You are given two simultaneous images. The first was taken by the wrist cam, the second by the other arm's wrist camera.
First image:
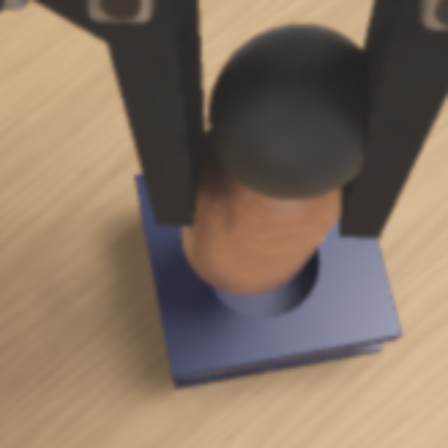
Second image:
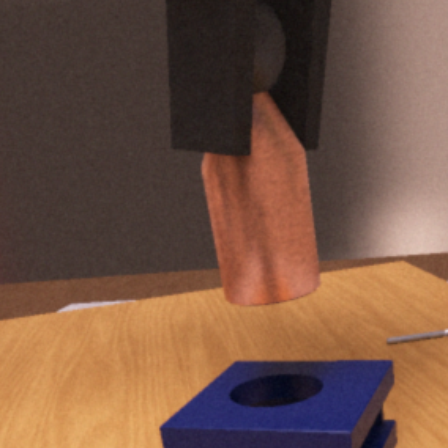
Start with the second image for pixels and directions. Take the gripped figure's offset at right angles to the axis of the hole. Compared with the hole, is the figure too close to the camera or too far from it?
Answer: Too far
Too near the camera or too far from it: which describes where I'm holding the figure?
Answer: Too far from it.
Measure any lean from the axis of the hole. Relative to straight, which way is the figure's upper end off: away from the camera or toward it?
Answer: Its upper end is off toward the camera.
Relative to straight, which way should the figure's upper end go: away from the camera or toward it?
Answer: Its upper end should go away from the camera.
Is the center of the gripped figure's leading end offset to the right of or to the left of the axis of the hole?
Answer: Right
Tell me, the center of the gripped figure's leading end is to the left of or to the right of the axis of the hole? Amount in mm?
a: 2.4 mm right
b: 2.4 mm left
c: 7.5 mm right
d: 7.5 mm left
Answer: a
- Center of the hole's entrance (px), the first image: [262, 262]
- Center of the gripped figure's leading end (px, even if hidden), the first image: [246, 233]
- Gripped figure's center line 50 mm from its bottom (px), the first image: [281, 145]
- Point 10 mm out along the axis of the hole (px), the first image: [266, 252]
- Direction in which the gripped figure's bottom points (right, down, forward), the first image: [0.05, 0.19, 0.98]
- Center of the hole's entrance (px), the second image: [276, 389]
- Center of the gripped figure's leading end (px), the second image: [272, 291]
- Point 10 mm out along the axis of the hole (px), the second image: [272, 357]
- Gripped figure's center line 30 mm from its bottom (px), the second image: [256, 182]
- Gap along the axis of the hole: 27.8 mm
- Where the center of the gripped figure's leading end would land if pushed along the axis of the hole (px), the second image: [283, 383]
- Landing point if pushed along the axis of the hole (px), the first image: [239, 265]
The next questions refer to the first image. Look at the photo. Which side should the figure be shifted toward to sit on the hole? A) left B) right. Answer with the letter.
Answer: B
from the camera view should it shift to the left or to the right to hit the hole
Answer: to the right
